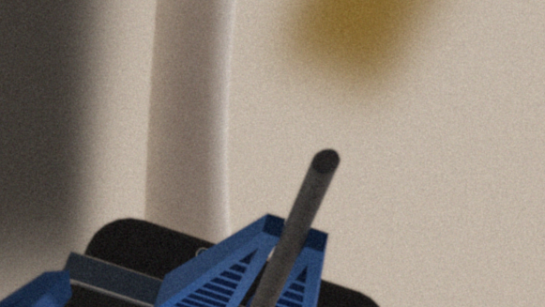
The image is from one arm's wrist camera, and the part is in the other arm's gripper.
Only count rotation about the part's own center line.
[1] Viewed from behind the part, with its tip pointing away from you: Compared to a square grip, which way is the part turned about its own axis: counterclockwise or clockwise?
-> counterclockwise
